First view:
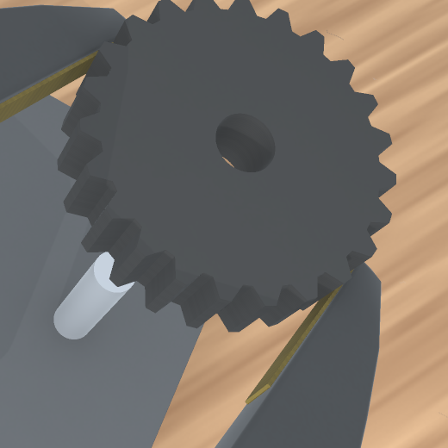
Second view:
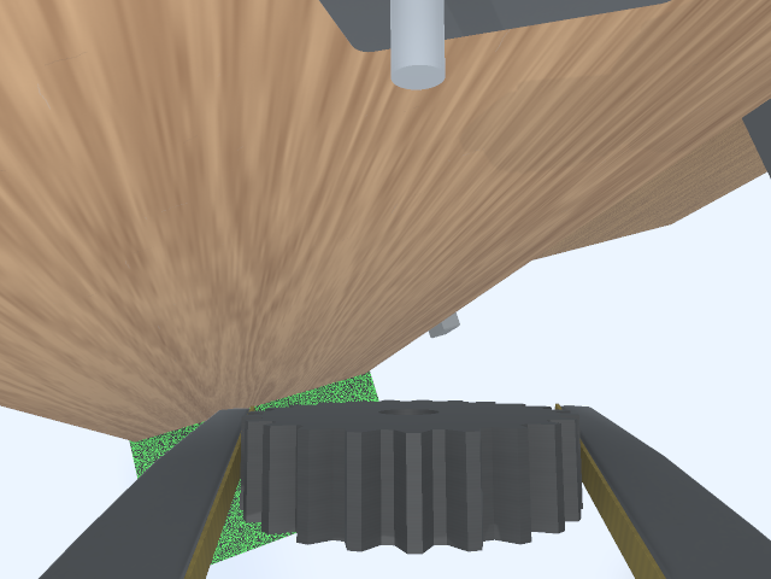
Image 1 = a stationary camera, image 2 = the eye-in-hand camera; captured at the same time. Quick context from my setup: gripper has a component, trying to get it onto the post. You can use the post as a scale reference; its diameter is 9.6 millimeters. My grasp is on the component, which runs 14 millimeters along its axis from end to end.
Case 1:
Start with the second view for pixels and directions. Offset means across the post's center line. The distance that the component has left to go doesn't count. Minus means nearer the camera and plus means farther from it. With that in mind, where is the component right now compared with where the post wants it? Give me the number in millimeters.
-4.6 mm
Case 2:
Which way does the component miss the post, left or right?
left
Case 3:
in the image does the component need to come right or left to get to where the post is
right
